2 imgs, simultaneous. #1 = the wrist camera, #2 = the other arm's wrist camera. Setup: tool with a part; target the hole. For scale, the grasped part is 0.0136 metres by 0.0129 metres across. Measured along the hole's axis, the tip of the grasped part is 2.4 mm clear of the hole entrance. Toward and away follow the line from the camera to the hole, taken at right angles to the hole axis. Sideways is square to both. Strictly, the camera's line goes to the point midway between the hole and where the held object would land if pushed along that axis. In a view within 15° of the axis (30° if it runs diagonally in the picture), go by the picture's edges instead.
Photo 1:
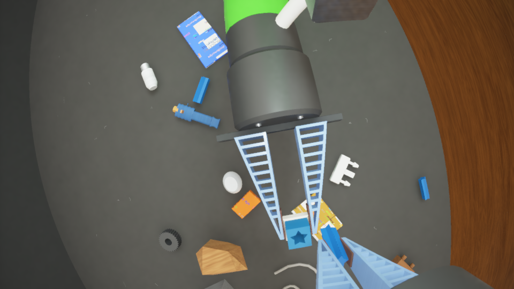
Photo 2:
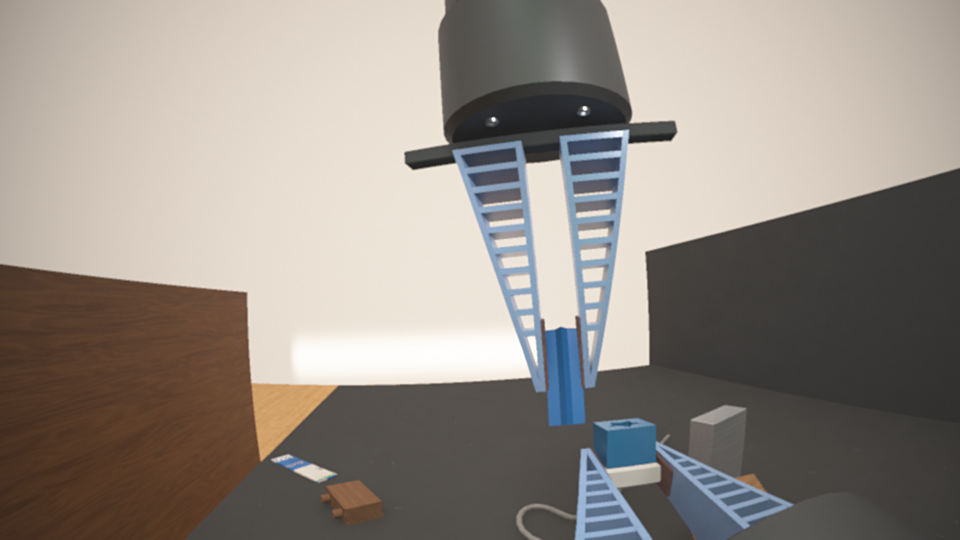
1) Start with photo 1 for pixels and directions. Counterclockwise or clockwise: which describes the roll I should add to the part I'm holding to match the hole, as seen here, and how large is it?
Counterclockwise, 11°.
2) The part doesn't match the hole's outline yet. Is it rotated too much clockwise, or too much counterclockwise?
It's rotated too much clockwise.
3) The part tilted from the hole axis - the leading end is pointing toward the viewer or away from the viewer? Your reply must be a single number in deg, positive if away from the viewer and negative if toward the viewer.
-9
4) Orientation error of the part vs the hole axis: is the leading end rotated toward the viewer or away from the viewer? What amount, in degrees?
9 degrees toward
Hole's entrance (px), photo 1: (299, 238)
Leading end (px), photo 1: (327, 230)
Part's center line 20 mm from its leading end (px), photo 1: (333, 246)
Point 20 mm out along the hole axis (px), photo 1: (302, 252)
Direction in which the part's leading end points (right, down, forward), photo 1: [0.01, -0.30, 0.95]
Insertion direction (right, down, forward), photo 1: [0.05, -0.16, 0.99]
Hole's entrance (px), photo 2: (623, 424)
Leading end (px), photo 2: (567, 424)
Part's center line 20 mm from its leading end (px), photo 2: (564, 373)
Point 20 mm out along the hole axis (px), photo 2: (622, 374)
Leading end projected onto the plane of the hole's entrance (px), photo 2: (567, 430)
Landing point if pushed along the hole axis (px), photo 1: (326, 228)
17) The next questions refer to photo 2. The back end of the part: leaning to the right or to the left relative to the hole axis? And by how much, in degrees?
3 degrees left
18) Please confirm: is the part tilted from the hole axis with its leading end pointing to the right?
Yes
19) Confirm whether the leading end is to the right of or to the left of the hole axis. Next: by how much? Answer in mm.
22 mm left
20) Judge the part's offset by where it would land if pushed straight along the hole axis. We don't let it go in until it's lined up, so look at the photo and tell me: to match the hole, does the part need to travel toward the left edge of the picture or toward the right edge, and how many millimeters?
Toward the right edge, 22 mm
